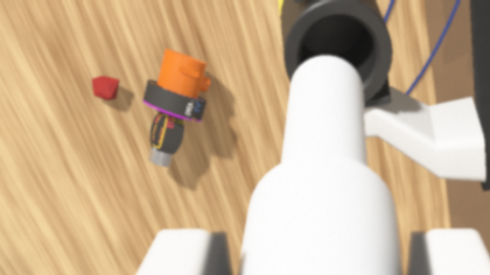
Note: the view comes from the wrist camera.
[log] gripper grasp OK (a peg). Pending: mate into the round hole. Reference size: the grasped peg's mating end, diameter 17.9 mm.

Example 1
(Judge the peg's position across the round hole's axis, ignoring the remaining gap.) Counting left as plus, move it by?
-5 mm

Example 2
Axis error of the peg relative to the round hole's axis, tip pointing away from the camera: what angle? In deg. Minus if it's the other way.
1

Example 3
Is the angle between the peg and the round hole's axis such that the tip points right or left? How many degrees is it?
right, 5°

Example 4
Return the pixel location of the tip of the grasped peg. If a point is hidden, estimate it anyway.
(326, 89)

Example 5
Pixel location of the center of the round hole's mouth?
(338, 58)

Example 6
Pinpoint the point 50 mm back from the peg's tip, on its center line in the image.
(323, 202)

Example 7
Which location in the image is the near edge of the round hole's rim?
(330, 18)

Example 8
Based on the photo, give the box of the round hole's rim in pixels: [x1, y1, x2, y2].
[300, 18, 376, 95]

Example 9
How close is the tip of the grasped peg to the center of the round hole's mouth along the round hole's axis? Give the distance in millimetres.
18 mm

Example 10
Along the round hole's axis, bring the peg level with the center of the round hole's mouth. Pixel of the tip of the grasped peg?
(321, 60)

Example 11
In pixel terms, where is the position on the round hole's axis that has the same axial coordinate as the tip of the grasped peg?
(345, 87)
